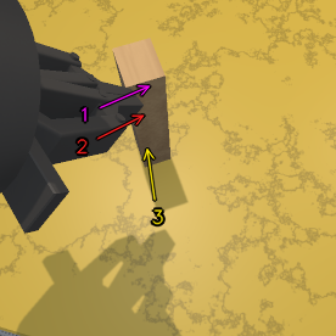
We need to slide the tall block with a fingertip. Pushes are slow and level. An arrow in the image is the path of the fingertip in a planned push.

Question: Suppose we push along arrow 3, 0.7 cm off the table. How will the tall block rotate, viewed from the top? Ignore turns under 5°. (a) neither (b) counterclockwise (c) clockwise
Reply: c
